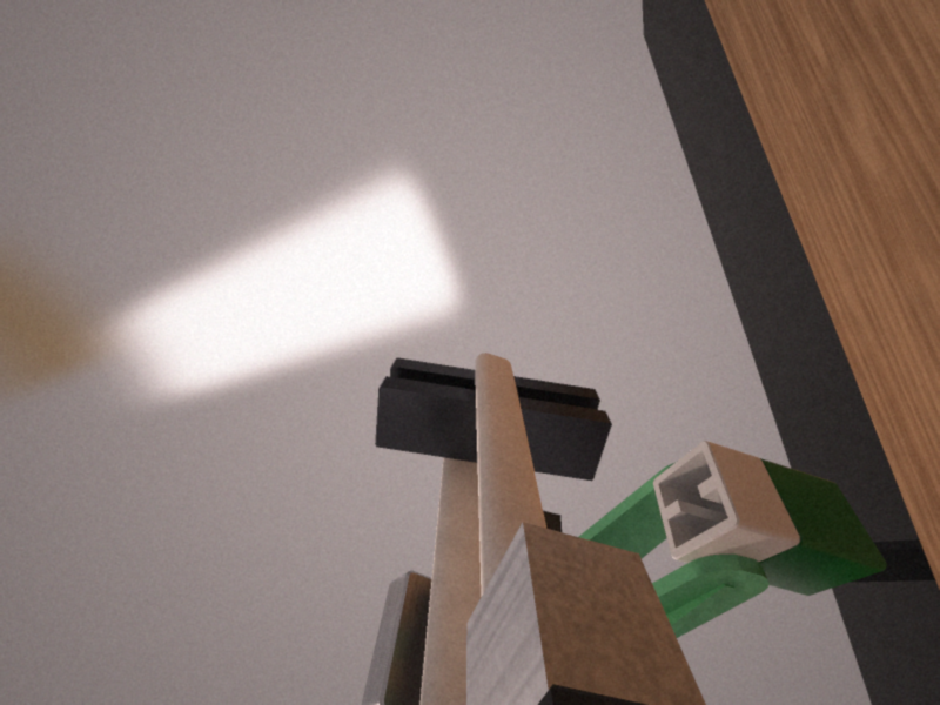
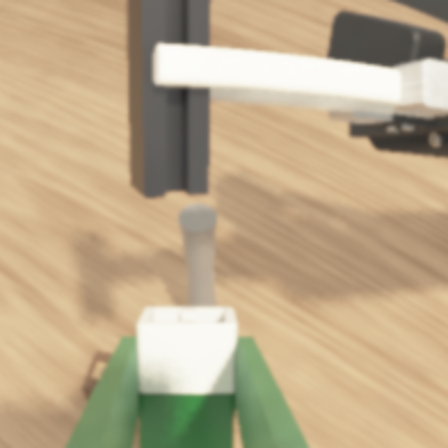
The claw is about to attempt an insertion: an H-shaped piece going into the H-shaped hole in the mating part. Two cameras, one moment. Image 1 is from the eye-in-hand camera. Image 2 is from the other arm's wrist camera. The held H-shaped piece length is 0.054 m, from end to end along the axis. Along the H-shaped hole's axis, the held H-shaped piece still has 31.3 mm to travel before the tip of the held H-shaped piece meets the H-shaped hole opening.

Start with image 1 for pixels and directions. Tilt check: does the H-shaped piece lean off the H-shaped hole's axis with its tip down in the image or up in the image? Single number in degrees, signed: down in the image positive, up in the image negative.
-8
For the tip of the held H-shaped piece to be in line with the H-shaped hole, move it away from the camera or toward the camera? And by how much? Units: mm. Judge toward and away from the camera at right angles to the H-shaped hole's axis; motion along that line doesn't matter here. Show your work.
Image 1: tip at (595, 433), H-shaped hole at (689, 498)
Image 2: tip at (168, 190), H-shaped hole at (188, 315)
Let g be the gap along the axis, d the offset away from image 1's camera, and s the offset downward in image 1
s ≈ -9.0 mm
In image 1 it looks 22.5 mm out along the axis: 0.77 g + 0.63 d + 0.03 s = 22.5
In image 2 it looks 32.2 mm out along the axis: 0.98 g - 0.14 d - 0.13 s = 32.2
Solving: g = 31.4 mm, d = -2.2 mm
So: 2.2 mm away
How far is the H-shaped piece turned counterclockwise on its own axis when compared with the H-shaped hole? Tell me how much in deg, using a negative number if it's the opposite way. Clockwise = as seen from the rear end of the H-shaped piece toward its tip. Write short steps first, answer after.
Across its tip, its midline runs from (587, 458) to (603, 406)
Matched to the H-shaped hole, that would run from (585, 451) to (605, 413)
So it's rolled about 19° counterclockwise
So: +19
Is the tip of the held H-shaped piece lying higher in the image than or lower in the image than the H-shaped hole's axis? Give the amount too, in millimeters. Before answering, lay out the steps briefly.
Tip at (595, 433), H-shaped hole at (689, 498)
Gap along the axis ≈ 31.3 mm
Pushed straight in, it lands at (702, 466)
Its miss has a component of 34.6 px up in the image
Scale that way ≈ 3.85 px/mm
Offset = 34.6 / 3.85 = 9.0 mm
So: 9.0 mm higher
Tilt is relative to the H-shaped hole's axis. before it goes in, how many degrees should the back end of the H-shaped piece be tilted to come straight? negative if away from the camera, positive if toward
+9°
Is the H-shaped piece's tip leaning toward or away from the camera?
It's leaning toward the camera.
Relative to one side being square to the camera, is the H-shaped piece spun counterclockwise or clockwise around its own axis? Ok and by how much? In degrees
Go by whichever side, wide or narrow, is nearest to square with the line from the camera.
31° clockwise
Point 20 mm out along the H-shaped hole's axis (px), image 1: (621, 478)
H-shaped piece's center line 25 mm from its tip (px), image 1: (497, 417)
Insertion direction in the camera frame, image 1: [0.94, 0.31, 0.14]
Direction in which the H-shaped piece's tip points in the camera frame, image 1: [0.99, 0.16, 0.00]
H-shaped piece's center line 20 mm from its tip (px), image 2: (167, 113)
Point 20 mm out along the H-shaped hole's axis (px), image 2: (188, 236)
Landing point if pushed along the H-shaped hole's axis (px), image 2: (168, 309)
